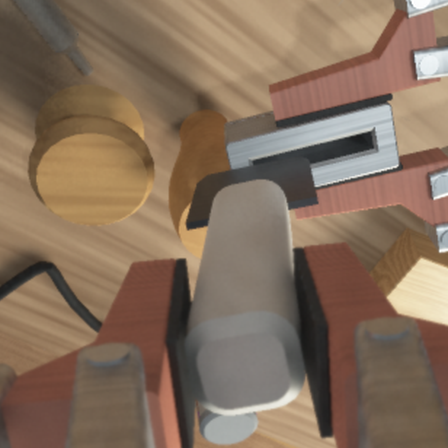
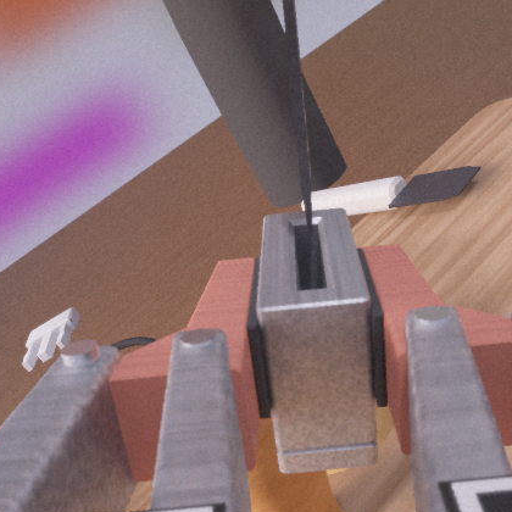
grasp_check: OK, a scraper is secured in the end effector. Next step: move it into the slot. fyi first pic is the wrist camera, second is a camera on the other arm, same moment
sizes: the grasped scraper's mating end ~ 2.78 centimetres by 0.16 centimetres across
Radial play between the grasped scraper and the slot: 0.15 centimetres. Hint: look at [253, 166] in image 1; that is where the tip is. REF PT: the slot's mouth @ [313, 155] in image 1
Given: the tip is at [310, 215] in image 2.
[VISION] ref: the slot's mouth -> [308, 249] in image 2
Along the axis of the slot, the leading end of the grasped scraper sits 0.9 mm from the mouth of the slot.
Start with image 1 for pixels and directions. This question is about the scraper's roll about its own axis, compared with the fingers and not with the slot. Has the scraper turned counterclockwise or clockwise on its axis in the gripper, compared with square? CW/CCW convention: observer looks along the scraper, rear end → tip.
counterclockwise
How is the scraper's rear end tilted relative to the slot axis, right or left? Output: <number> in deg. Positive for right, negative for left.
-3
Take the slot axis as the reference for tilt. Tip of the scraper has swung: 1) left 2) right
2
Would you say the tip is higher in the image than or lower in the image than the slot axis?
lower
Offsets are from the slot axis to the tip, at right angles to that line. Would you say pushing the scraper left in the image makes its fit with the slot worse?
Yes
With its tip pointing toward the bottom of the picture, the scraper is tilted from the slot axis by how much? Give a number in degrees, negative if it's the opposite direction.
-1
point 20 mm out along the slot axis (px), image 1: [323, 173]
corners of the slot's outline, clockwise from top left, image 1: [252, 161], [371, 131], [374, 149], [256, 178]
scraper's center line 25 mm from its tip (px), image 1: [252, 193]
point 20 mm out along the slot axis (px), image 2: [296, 128]
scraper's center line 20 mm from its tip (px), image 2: [299, 104]
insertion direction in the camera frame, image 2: [0.08, 0.88, 0.47]
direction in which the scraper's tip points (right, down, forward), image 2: [0.09, 0.90, 0.42]
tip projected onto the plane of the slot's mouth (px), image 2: [310, 219]
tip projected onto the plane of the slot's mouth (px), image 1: [253, 166]
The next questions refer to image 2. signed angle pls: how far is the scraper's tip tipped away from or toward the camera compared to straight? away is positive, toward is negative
-3°
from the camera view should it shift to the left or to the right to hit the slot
to the left
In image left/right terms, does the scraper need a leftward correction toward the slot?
Yes
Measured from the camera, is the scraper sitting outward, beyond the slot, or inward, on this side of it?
Outward
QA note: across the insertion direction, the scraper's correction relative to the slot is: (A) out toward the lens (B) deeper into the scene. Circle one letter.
A
